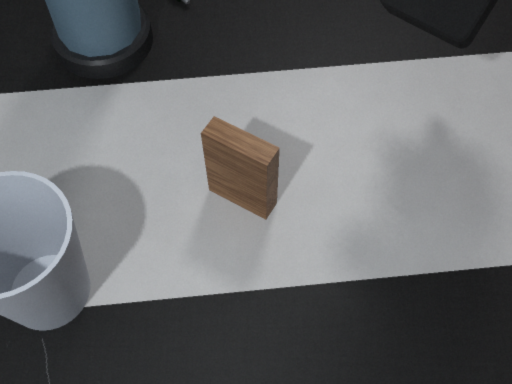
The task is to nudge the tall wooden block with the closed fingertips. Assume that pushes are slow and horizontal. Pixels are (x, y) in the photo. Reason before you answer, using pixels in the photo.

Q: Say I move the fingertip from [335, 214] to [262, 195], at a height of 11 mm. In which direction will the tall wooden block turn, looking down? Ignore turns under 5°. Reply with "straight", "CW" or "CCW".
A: Center of mass: [241, 170]
The line of the push goes through the center of mass.
That leaves almost no lever to turn it.
Answer: straight
